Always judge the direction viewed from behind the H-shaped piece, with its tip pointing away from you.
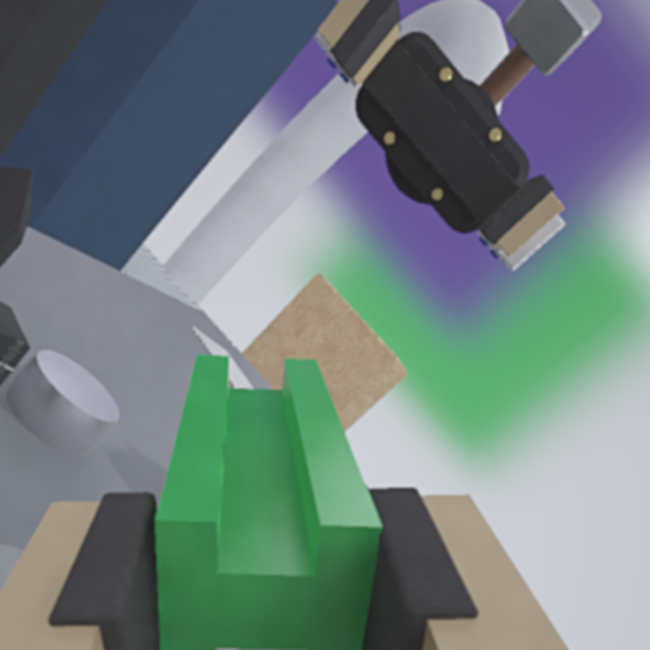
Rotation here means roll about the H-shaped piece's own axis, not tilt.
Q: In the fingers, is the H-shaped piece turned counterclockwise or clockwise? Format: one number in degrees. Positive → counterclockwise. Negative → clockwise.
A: -3.8
